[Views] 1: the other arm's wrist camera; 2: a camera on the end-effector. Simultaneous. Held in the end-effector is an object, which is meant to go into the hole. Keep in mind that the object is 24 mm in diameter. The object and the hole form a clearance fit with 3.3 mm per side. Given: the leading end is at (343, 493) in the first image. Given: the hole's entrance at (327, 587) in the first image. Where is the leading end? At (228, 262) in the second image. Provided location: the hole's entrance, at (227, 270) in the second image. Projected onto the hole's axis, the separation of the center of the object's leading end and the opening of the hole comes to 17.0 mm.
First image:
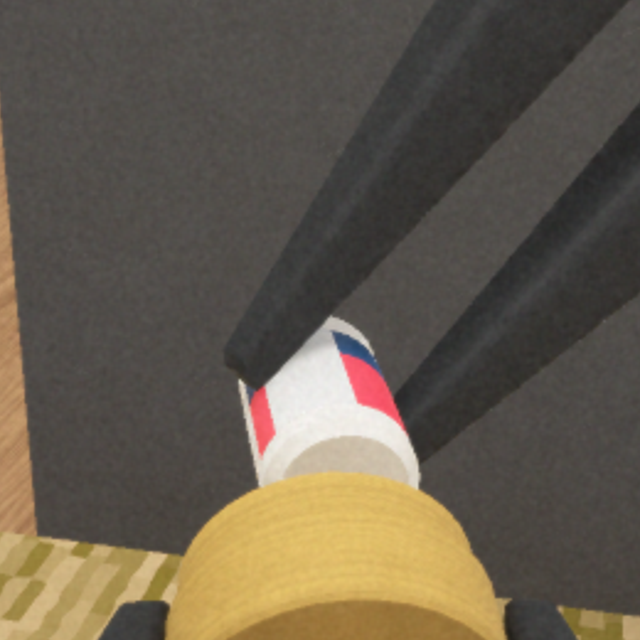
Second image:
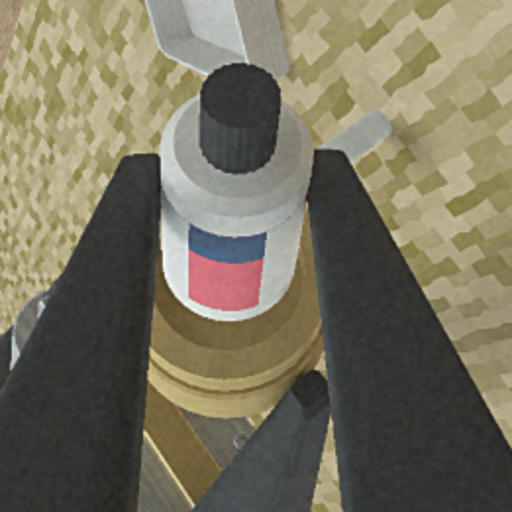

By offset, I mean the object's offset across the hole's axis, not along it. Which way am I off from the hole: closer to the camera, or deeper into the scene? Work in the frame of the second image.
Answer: Closer to the camera.

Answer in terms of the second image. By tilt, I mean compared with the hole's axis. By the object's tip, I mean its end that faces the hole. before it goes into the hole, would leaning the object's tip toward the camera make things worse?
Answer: yes

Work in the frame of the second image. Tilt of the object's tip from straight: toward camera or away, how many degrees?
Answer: Toward, 7.1°

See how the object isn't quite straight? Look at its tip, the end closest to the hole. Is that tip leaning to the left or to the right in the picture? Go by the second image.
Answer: Left

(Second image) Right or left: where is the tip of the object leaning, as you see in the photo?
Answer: left
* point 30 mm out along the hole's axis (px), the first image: (310, 452)
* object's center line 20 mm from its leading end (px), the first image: (323, 425)
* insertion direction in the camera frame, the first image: [0.12, 0.56, -0.82]
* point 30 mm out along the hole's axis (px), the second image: (225, 209)
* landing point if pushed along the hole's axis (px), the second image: (229, 293)
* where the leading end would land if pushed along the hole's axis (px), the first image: (355, 572)
